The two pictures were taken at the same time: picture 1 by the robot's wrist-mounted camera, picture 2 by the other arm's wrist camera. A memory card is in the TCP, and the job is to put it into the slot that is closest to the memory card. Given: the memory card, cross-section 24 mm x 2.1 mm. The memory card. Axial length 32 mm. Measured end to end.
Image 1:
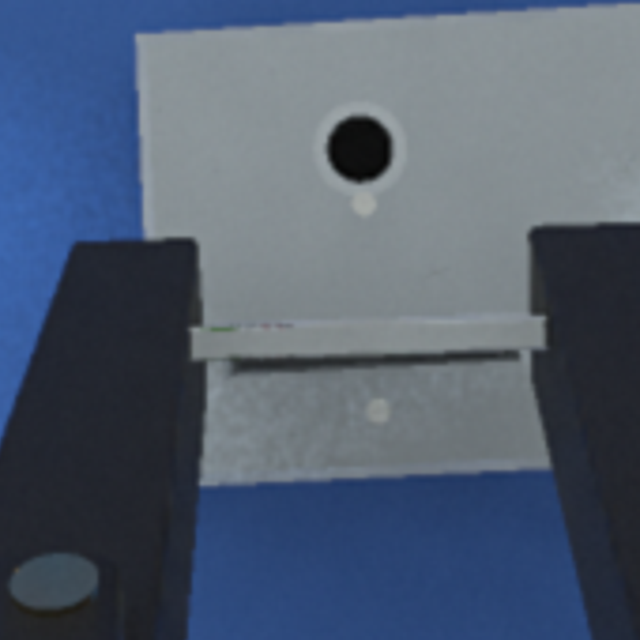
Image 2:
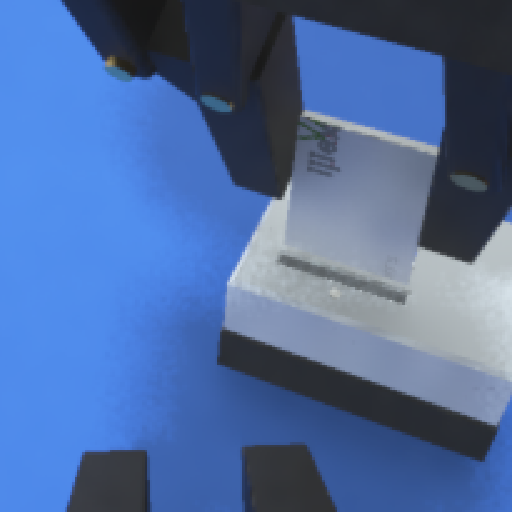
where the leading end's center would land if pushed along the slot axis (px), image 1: (370,330)
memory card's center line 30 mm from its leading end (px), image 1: (367,338)
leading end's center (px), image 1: (371,331)
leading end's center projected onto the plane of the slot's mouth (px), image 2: (343,269)
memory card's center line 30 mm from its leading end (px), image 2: (369,141)
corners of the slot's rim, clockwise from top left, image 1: (229,344), (518,329), (521,360), (230,376)
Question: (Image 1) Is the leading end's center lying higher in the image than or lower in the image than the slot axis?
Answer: higher
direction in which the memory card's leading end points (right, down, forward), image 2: [0.03, 0.70, 0.72]
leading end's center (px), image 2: (345,261)
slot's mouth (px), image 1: (374,352)
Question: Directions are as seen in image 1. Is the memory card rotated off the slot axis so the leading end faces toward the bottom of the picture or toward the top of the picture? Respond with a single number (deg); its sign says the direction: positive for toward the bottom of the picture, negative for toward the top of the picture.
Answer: 0.0
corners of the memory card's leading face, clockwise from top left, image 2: (287,237), (410,277), (407,285), (283,244)
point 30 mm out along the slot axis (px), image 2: (367,160)
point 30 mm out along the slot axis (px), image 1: (378,364)
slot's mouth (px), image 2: (342,276)
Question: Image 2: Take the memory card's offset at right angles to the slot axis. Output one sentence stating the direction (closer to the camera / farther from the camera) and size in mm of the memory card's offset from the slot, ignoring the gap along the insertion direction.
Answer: The memory card is 1.8 mm farther from the camera.
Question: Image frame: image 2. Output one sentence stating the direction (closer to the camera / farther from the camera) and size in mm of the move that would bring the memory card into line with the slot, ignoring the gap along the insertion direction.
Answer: Move it 1.8 mm closer to the camera.
